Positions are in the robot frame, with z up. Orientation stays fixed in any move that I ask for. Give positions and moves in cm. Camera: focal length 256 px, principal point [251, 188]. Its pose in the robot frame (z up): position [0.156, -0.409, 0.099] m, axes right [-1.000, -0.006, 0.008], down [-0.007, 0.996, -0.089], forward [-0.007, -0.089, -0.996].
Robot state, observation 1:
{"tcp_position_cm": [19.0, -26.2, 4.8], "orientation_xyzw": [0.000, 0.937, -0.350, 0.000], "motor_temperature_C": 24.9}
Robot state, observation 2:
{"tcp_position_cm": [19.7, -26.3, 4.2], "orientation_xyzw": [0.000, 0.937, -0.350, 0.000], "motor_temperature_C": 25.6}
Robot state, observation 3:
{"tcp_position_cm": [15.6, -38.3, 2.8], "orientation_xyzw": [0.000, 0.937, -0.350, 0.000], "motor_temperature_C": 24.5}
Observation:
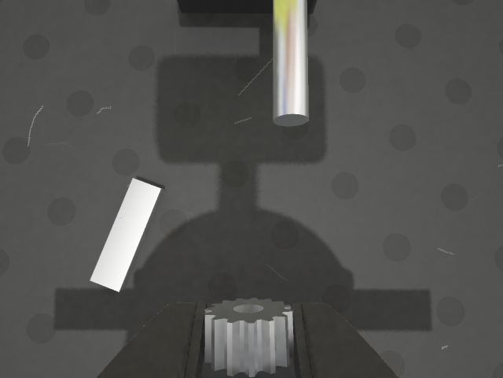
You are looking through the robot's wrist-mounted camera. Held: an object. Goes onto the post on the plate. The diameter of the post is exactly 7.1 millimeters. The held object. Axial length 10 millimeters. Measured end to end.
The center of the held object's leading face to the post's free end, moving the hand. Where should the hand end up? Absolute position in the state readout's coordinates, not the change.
[14.8, -42.6, 4.5]
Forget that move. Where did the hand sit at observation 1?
[19.0, -26.2, 4.8]
